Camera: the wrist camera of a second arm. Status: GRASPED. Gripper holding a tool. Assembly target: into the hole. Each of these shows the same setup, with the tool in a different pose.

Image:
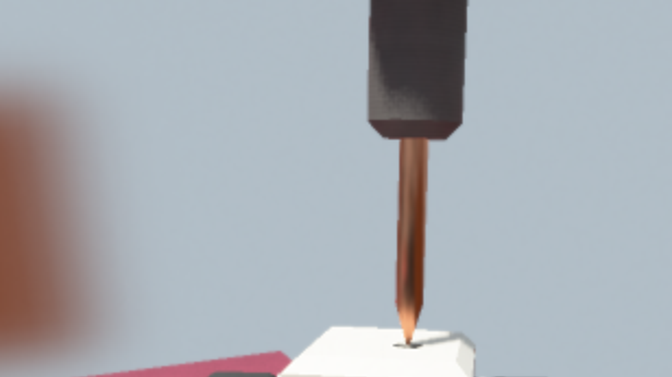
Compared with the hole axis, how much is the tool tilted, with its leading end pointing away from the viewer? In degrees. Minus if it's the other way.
0
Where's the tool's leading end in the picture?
(408, 344)

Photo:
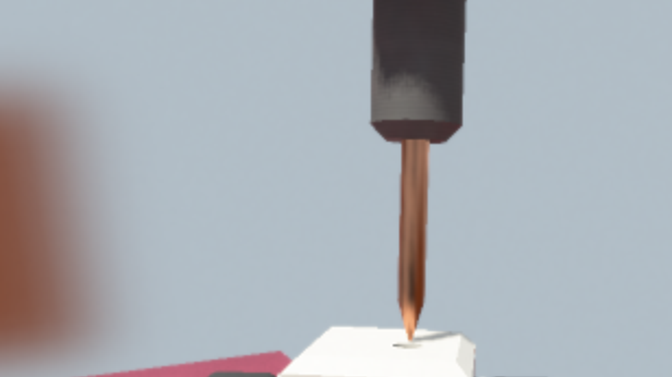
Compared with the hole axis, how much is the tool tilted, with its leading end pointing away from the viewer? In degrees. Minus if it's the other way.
-4
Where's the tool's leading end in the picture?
(410, 340)

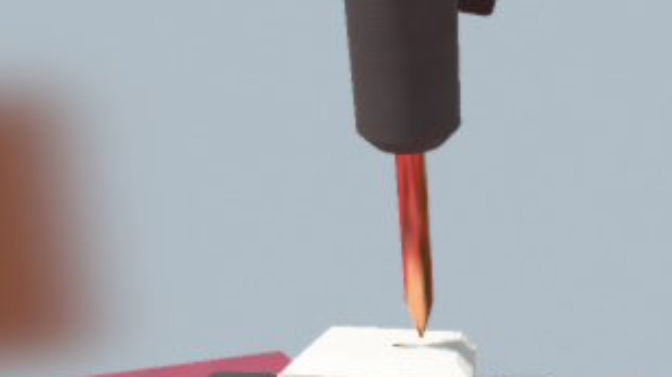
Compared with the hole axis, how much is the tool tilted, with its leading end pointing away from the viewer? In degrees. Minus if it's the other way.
22
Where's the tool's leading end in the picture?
(421, 336)

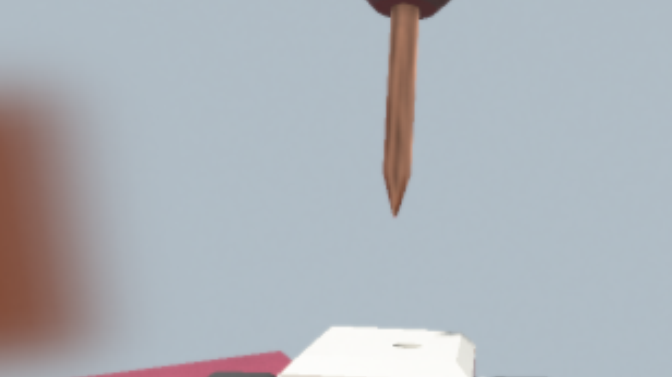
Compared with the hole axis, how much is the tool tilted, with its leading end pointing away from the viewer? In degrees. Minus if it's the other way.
-10
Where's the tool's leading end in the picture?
(394, 216)

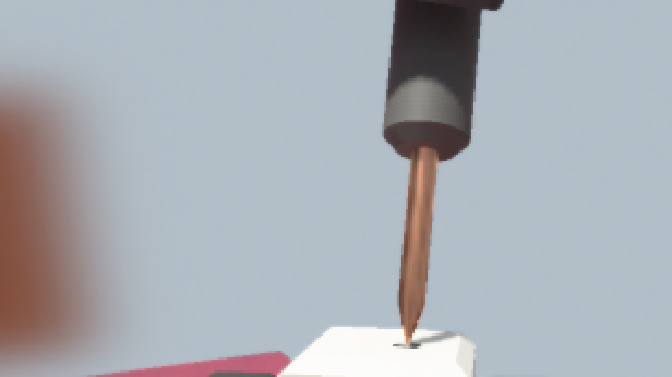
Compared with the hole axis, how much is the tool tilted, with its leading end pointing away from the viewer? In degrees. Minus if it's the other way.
-19
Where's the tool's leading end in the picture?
(407, 344)

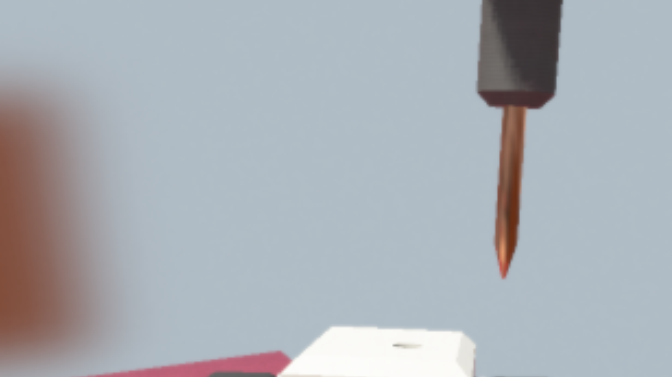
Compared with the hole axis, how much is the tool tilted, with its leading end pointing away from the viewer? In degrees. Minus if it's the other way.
1
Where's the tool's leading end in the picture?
(503, 278)

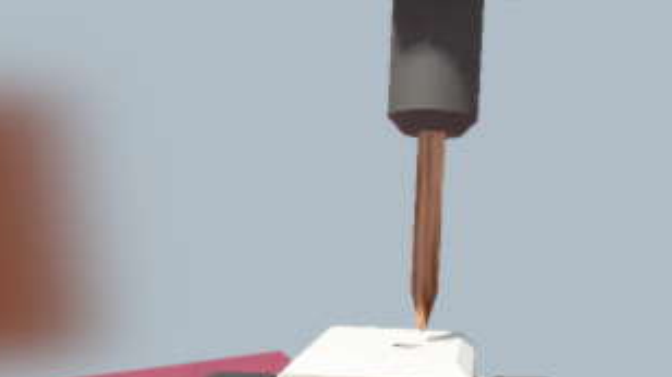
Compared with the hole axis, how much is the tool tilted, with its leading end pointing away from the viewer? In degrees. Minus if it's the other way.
-7
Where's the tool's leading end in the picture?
(422, 332)
